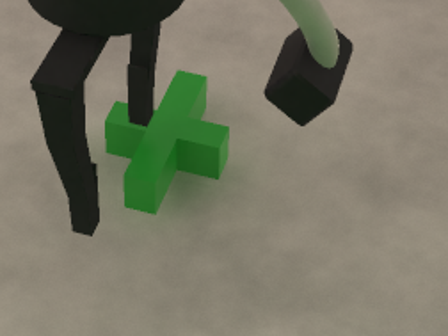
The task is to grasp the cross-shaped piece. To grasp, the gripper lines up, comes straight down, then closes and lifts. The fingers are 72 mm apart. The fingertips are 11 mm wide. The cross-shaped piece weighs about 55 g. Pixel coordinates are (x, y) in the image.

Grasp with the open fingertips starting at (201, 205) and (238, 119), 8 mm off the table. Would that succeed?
Yes.
